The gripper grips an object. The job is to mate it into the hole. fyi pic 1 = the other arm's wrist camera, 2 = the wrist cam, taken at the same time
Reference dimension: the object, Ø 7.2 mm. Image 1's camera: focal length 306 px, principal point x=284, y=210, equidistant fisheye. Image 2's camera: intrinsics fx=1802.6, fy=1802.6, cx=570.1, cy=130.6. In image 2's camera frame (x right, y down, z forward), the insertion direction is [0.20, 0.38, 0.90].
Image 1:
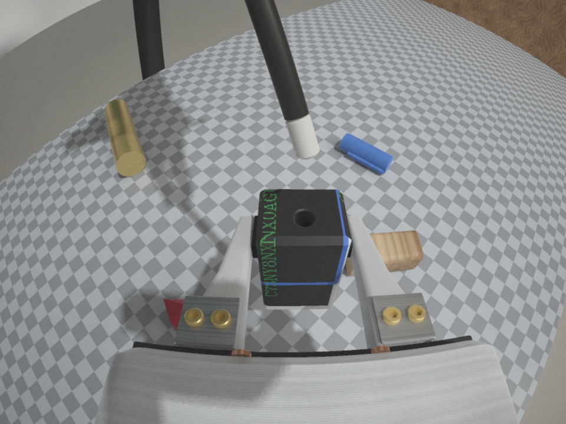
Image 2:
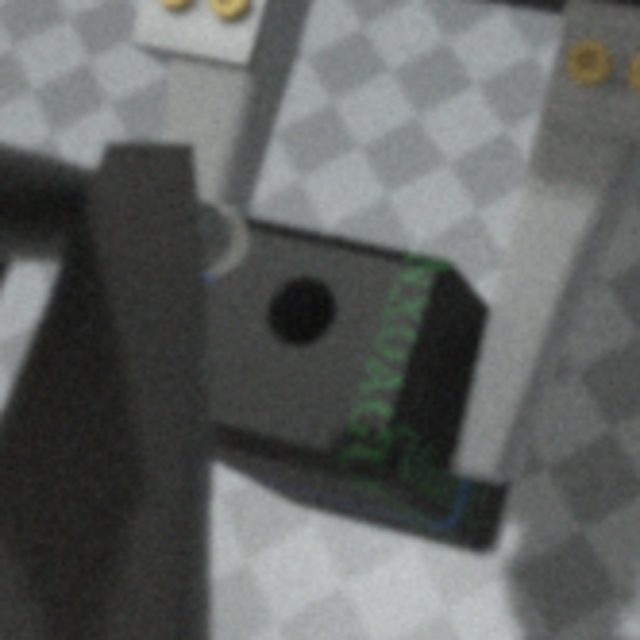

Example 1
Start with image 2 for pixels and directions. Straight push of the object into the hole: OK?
No. Tilt the object's rear end 13 degrees left and 17 degrees up in the image, pivoting on its leading end. Then guide it straight in.
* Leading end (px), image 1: x=308, y=155
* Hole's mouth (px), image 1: x=304, y=217
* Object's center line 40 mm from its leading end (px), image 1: x=266, y=21
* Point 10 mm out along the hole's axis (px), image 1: x=306, y=197
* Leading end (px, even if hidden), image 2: x=216, y=239
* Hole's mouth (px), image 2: x=301, y=311
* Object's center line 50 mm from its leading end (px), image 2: x=106, y=220
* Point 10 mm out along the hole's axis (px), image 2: x=272, y=286
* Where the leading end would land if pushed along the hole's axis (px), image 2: x=301, y=312
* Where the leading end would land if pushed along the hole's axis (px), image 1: x=304, y=217

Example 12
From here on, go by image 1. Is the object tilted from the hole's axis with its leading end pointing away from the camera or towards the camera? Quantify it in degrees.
Towards, 12 degrees
